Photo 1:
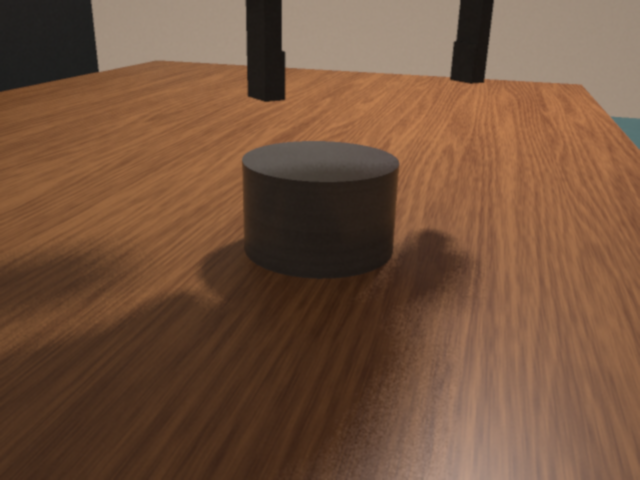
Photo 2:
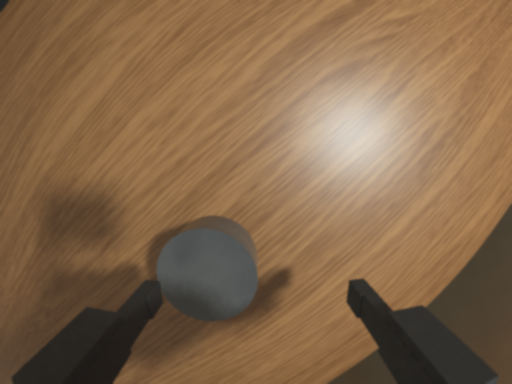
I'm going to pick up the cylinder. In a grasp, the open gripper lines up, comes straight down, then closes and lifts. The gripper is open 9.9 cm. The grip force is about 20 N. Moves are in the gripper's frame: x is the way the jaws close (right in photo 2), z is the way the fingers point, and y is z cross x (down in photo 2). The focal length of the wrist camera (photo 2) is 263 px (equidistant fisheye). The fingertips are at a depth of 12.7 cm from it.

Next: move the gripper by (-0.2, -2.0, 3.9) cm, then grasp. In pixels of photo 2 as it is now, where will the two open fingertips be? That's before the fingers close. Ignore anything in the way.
(175, 236) and (327, 235)

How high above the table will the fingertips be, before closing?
2.6 cm

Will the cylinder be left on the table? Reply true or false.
true

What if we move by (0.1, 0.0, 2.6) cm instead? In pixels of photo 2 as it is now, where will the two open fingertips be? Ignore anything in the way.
(176, 273) and (335, 272)

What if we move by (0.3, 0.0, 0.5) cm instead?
(170, 288) and (350, 286)

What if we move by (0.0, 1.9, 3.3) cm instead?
(180, 293) and (328, 293)
